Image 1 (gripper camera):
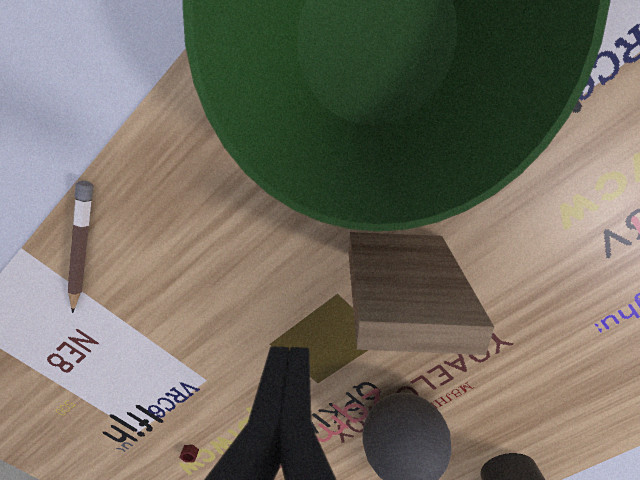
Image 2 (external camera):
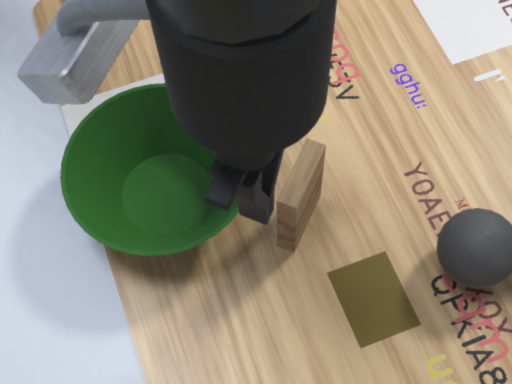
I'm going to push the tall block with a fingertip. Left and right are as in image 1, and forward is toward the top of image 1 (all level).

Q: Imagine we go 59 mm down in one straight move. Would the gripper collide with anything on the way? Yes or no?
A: No
